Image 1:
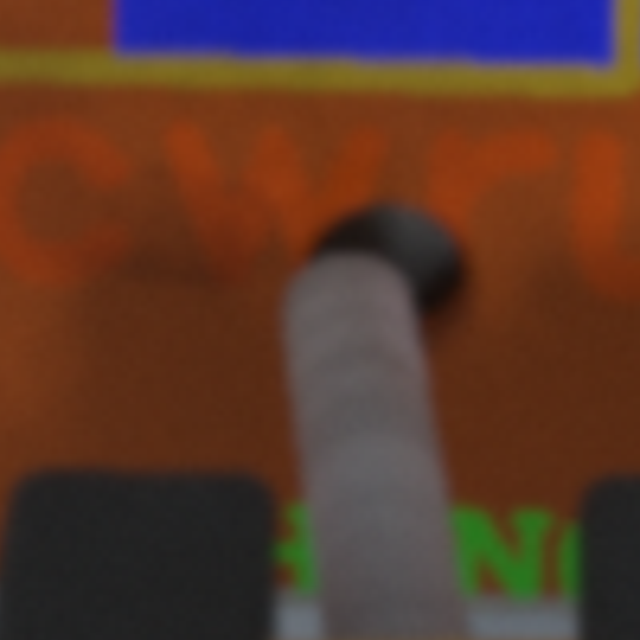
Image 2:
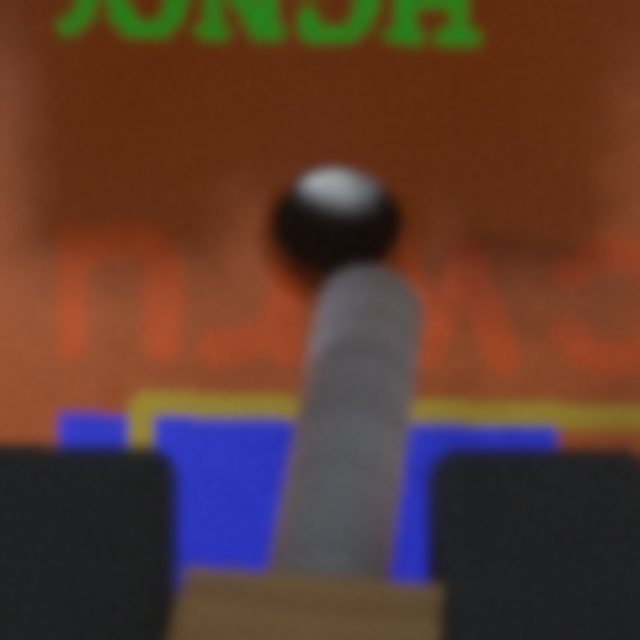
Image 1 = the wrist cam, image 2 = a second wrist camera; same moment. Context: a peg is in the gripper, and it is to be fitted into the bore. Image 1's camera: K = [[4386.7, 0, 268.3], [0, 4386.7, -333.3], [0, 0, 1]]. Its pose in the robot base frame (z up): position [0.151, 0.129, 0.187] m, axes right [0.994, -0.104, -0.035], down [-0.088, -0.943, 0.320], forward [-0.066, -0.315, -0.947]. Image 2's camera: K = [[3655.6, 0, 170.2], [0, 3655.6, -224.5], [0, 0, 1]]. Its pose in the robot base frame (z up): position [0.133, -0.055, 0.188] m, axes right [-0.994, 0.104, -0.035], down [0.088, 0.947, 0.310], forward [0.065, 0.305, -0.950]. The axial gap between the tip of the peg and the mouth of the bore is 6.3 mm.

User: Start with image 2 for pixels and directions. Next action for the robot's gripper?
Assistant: Swing the peg's back end 5.1° to the right, pivoting on its leading end. Move the peg 1.7 mm to the left and 1.8 mm toward the viewer. Then push it straight in.
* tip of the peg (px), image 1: [347, 312]
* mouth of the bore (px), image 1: [386, 284]
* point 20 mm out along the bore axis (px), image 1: [381, 492]
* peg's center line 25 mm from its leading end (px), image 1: [390, 594]
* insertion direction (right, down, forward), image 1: [0.03, -0.32, 0.95]
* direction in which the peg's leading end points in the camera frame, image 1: [-0.05, -0.32, 0.95]
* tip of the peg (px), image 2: [370, 315]
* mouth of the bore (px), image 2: [338, 238]
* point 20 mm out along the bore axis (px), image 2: [341, 404]
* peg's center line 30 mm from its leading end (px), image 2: [325, 594]
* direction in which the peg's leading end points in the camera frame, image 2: [0.12, -0.31, 0.94]
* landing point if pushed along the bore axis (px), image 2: [368, 265]
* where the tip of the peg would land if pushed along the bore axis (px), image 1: [349, 251]
